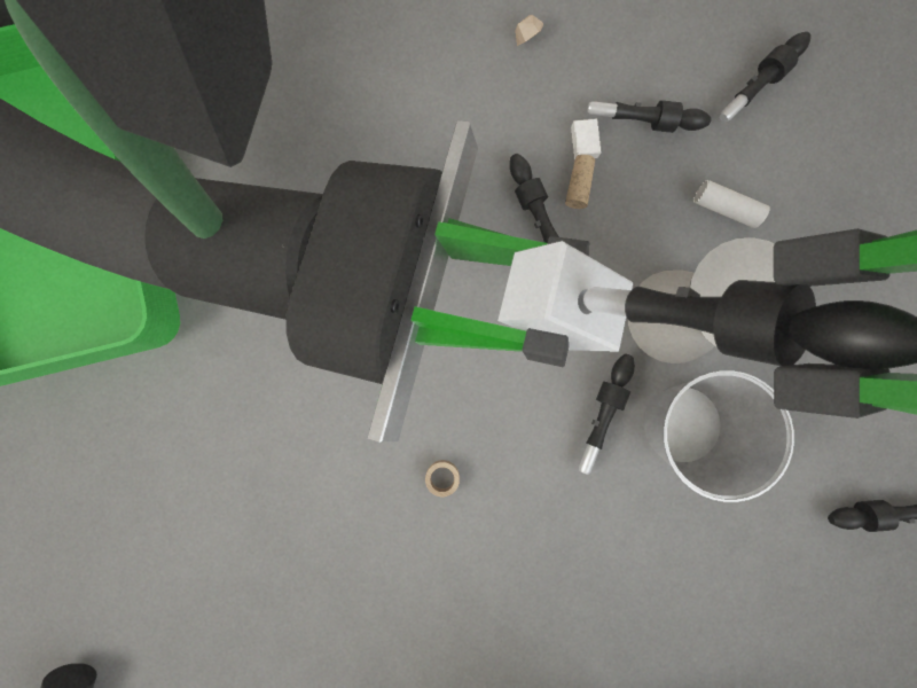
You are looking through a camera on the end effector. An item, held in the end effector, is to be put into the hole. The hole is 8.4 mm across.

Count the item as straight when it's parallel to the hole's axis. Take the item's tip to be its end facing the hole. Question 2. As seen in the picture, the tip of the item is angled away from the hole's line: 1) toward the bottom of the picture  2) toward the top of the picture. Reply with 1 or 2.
2
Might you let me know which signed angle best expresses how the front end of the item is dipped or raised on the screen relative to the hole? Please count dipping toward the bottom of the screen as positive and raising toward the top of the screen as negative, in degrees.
-10.0°
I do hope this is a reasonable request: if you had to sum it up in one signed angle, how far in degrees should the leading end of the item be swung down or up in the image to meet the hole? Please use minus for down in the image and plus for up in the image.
-10.0°
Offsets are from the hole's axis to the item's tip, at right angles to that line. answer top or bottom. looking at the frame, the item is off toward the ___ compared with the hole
top
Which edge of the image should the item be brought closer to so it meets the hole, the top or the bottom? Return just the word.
bottom
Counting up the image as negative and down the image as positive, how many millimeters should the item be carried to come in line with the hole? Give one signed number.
+1.1 mm
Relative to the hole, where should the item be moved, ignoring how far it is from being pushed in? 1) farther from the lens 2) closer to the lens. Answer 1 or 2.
1
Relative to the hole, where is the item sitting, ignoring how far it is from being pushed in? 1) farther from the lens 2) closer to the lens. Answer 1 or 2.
2
